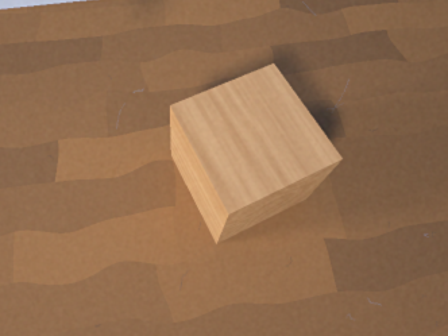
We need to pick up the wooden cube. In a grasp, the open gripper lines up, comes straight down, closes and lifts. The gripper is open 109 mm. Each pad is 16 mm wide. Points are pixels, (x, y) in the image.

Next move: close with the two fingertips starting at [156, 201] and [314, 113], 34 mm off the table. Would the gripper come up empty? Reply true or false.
false
